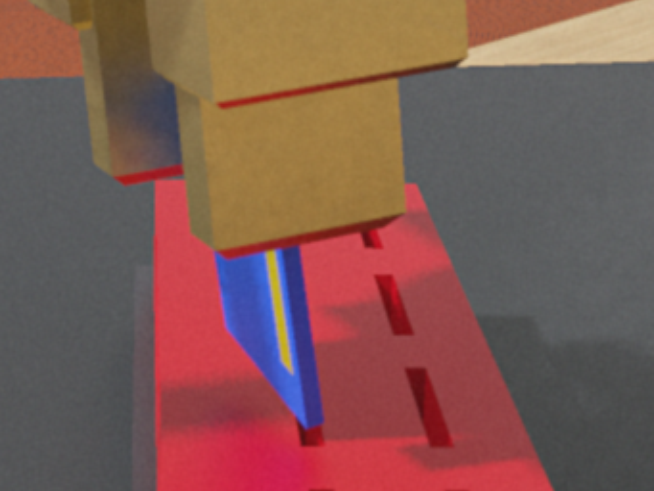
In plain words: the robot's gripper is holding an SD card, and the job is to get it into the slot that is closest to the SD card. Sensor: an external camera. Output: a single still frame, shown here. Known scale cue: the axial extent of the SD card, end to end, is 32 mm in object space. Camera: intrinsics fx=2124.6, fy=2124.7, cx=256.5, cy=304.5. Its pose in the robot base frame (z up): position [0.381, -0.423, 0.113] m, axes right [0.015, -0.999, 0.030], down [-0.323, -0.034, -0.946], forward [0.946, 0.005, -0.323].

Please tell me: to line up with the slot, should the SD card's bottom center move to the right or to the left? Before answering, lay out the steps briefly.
Bottom at (273,375), slot at (304,404)
Gap along the axis ≈ 3.5 mm
Pushed straight in, it lands at (272,403)
Its miss has a component of 32.4 px to the left
Scale that way ≈ 8.85 px/mm
Offset = 32.4 / 8.85 = 3.7 mm
Answer: right
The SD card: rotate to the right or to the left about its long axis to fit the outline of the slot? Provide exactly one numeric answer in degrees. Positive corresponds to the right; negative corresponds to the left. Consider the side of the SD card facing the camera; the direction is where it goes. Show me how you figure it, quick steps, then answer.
Across its bottom, its midline runs from (264,378) to (282,372)
Matched to the slot, that would run from (264,376) to (282,373)
So it's rolled about 19° to the right
Answer: -19
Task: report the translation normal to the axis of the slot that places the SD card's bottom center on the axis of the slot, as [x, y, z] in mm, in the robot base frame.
[0.1, -3.7, 0.0]
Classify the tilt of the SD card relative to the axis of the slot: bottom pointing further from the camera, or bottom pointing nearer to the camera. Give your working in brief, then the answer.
If it were straight, the SD card would be seen about 69° from end-on
It's seen about 57° from end-on
Its upper end leans 69 - 57 = 12° nearer to the camera, so its bottom points further from the camera
Answer: further
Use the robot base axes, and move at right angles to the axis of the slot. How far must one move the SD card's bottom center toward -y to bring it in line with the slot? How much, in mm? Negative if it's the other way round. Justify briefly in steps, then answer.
Move to the right ≈ 3.7 mm, along [-0.01, -1.00, 0.00]
Move further from the camera ≈ 0.2 mm, along [1.00, -0.01, 0.00]
y: 3.7 × -1.0 + 0.2 × -0.01 = -3.7 mm
Answer: 3.7
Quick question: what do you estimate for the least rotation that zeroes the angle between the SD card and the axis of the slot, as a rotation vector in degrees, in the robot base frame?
[9, 13, 0]
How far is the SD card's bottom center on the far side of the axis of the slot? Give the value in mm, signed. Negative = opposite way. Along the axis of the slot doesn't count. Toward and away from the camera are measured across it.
-0.2
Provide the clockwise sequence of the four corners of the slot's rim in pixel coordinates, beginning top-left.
(286,366), (308,366), (325,446), (300,446)
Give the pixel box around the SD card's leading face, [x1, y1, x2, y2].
[226, 324, 324, 430]
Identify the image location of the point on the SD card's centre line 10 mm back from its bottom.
(262,299)
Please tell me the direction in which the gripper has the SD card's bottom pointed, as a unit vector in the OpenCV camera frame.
[0.13, 0.85, 0.52]
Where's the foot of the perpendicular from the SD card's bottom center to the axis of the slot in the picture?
(306,375)
